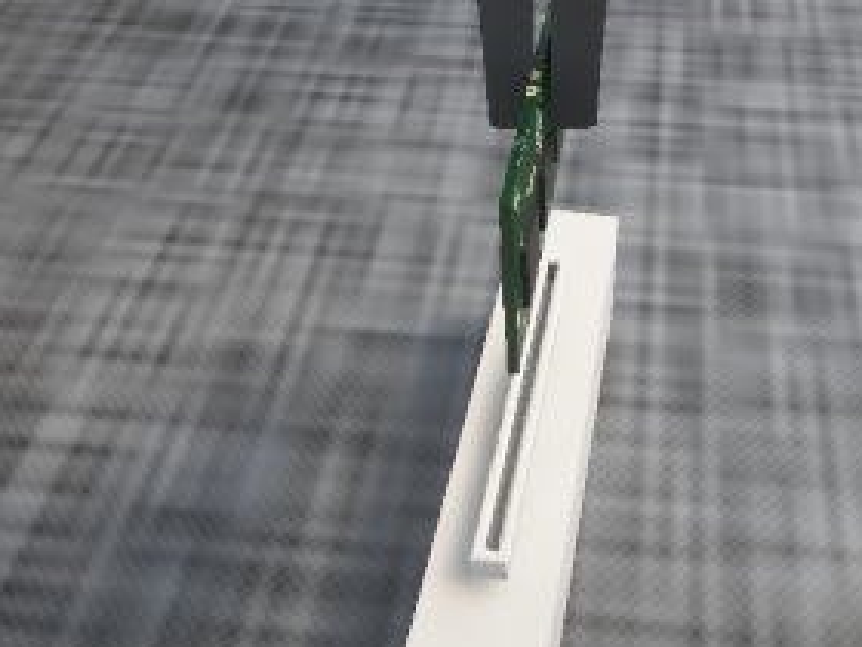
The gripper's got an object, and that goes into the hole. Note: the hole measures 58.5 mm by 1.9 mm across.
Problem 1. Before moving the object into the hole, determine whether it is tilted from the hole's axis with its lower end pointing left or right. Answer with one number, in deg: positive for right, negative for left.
0.0
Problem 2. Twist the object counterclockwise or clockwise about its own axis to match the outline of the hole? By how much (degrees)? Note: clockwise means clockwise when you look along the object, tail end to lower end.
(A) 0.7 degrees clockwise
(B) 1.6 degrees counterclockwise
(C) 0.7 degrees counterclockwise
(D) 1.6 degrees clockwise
D
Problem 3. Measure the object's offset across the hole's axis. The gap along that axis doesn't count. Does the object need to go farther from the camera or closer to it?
Closer to the camera, by 10.5 mm.
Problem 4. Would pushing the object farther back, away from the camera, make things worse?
Yes
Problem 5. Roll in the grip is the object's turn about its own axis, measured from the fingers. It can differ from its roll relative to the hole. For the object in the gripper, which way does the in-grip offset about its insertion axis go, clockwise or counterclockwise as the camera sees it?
clockwise
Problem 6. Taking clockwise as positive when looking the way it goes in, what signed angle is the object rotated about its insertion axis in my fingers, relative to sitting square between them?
8.4°
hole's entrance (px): [525, 387]
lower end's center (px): [543, 222]
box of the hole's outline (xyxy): [484, 262, 557, 546]
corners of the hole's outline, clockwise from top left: [547, 262], [557, 264], [497, 546], [484, 544]
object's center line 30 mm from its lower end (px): [542, 67]
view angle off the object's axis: 43.6 degrees
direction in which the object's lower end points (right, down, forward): [0.01, 0.69, 0.72]
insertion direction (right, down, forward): [0.01, 0.69, 0.72]
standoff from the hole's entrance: 29.8 mm
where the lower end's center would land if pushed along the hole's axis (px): [544, 337]
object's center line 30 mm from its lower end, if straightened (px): [542, 66]
